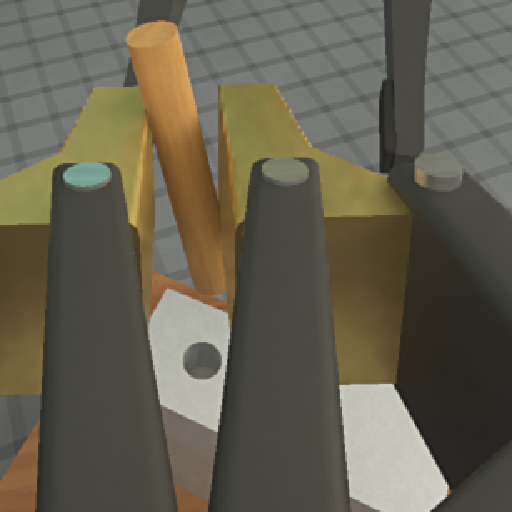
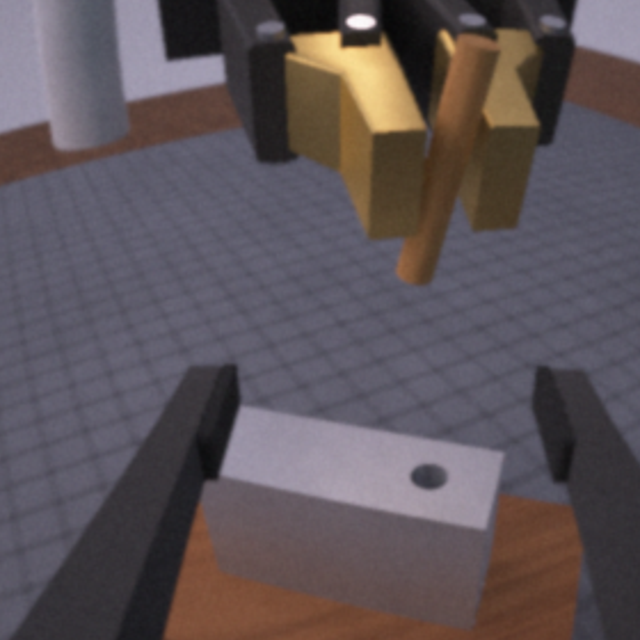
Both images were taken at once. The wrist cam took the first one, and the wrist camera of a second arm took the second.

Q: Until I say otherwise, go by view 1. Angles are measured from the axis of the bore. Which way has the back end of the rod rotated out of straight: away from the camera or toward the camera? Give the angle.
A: Away from the camera, 9°
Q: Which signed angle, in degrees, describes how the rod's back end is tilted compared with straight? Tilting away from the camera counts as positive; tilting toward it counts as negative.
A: +9°
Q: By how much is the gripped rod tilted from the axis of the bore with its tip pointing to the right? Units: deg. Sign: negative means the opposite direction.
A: 11
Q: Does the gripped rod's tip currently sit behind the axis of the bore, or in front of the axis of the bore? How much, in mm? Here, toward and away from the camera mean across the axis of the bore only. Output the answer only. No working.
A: In front, 8.5 mm
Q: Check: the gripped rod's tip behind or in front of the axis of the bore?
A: In front
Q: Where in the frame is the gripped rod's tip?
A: (214,278)
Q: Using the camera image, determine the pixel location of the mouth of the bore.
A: (202,360)
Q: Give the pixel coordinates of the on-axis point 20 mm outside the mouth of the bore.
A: (202,300)
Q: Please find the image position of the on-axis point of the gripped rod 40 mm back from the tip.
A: (154,46)
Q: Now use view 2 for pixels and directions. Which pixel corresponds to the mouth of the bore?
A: (429,476)
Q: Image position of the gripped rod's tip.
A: (414,274)
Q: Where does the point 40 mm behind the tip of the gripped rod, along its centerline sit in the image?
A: (476,52)
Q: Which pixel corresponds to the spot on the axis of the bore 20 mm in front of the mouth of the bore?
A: (432,393)
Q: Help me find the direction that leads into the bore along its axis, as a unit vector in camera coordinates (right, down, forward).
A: [0.01, 0.80, 0.60]
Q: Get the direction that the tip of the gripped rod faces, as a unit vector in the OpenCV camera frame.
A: [-0.20, 0.70, 0.68]
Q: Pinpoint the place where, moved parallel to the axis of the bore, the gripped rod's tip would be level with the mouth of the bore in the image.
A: (412,449)
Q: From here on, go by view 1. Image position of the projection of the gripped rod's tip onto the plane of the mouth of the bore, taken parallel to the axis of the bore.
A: (212,405)
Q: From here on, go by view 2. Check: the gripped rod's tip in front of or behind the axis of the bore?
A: Behind
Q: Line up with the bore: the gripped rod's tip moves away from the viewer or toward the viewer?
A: Toward
